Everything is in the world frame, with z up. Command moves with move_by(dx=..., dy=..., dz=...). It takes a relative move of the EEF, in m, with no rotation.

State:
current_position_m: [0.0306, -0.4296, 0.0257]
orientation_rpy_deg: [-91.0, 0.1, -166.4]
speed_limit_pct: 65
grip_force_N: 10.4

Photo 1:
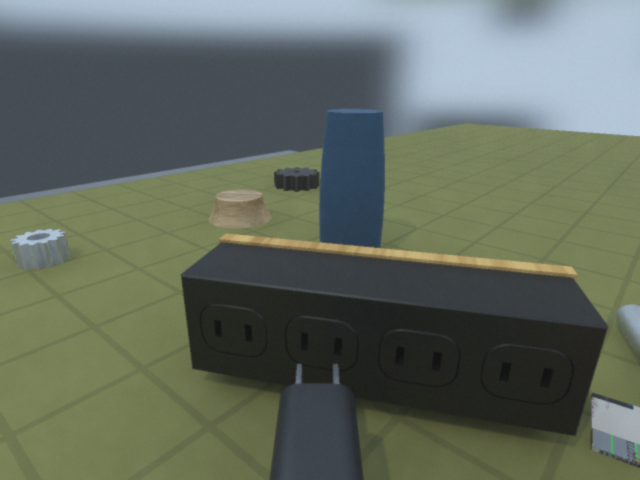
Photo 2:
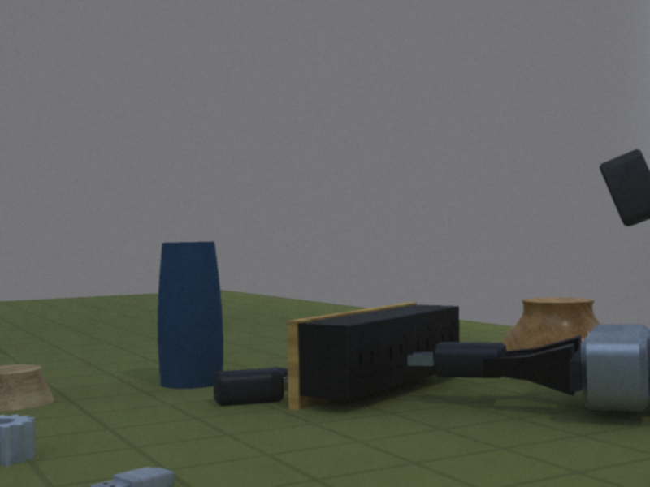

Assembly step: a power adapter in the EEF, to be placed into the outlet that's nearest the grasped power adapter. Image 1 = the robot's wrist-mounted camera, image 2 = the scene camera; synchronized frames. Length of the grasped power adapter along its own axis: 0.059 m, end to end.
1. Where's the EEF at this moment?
[0.0306, -0.4296, 0.0257]
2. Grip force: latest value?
10.4 N
